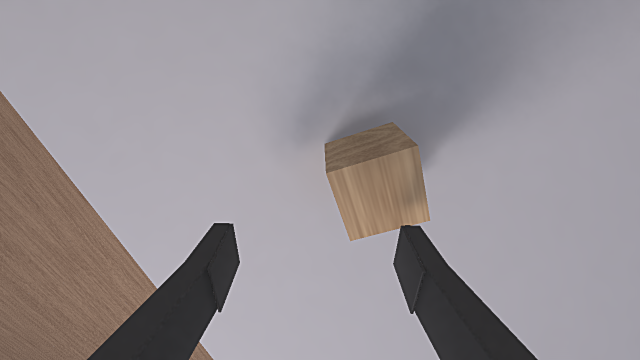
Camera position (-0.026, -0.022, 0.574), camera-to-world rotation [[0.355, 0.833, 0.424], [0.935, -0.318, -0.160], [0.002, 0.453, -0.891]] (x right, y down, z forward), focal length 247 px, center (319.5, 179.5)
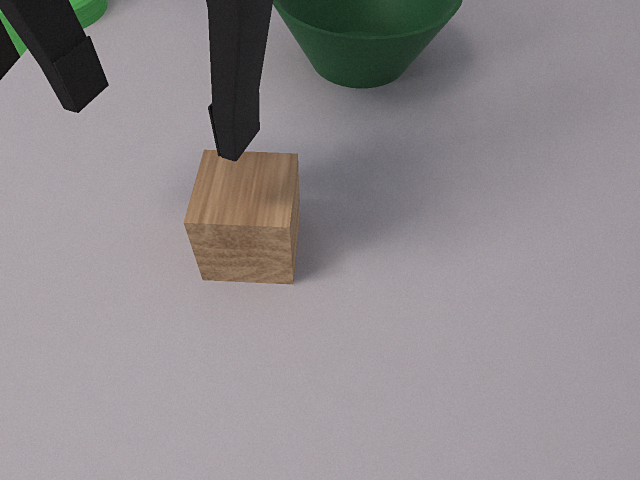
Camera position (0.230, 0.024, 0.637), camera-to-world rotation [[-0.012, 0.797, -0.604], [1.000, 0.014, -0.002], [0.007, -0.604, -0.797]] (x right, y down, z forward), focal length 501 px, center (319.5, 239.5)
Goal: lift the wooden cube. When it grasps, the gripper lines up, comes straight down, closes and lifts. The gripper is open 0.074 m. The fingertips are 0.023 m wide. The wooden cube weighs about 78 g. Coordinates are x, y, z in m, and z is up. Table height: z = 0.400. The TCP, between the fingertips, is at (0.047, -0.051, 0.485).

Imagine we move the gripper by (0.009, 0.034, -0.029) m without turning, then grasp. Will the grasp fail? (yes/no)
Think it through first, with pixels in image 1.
Open fingertips: (313, 202) and (445, 204)
Their height above the table: 0.056 m
Way in: clear.
Between the pads: nothing. They close 0.005 m short of it.
Answer: yes

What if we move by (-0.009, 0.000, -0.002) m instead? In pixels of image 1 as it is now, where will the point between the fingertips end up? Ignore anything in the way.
(309, 227)

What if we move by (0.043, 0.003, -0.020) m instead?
(347, 272)

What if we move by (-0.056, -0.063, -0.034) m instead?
(169, 157)

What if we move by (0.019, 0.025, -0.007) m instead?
(376, 248)
